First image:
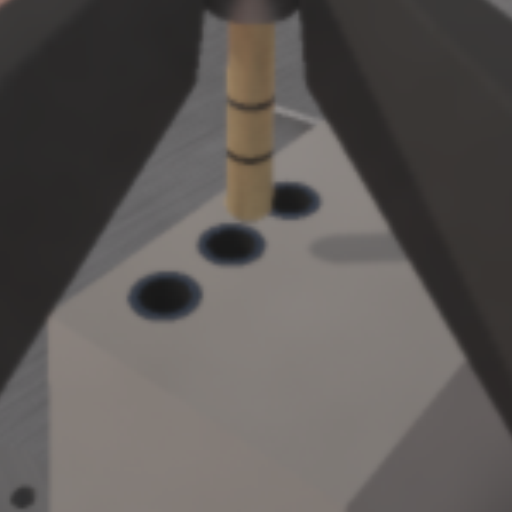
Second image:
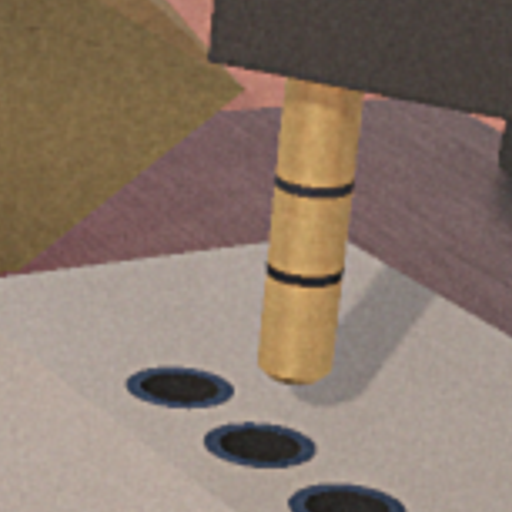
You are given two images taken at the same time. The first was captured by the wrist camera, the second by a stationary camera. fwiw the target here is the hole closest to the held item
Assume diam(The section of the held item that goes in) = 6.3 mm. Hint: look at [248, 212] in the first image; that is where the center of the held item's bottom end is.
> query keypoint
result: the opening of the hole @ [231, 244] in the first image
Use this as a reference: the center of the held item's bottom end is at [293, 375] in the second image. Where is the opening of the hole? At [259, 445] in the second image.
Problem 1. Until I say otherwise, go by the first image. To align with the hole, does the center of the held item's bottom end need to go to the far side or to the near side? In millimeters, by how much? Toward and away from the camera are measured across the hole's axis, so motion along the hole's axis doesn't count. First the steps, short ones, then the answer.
The first image: bottom at [248, 212], hole at [231, 244]
The second image: bottom at [293, 375], hole at [259, 445]
Let g be the gap along the axis, d the offset away from the first image's camera, and s the offset to the right in the first image
s ≈ 2.4 mm
In the first image it looks 3.9 mm out along the axis: 0.82 g + 0.57 d = 3.9
In the second image it looks 2.2 mm across the axis (right is positive): -0.95 d + 0.3 s = 2.2
Solving: g = 5.8 mm, d = -1.6 mm
Answer: far side, 1.6 mm
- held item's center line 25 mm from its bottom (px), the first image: [251, 40]
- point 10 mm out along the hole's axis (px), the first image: [232, 177]
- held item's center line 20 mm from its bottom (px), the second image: [318, 144]
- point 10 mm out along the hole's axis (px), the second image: [271, 334]
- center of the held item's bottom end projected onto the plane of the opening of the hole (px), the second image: [286, 439]
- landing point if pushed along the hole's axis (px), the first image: [248, 251]
